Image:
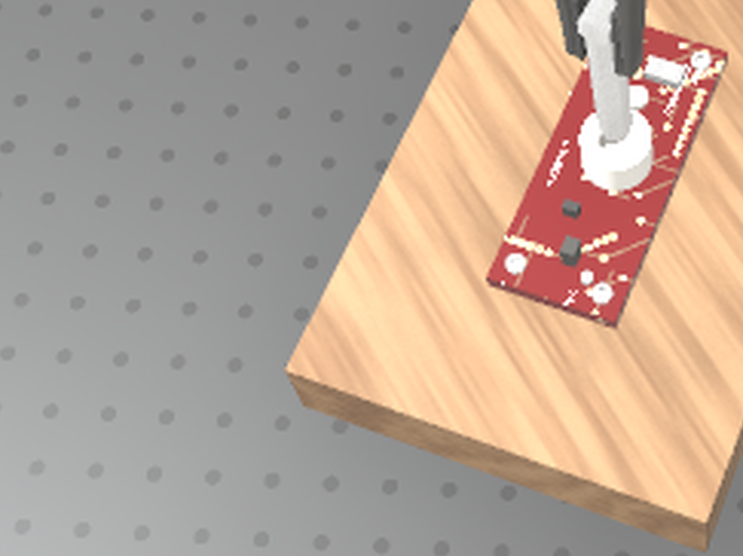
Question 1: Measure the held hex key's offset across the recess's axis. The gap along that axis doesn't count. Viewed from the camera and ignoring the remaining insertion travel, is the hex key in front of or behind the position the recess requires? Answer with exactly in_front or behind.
behind
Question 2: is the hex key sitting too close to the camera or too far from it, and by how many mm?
too far from the camera, 1.4 mm
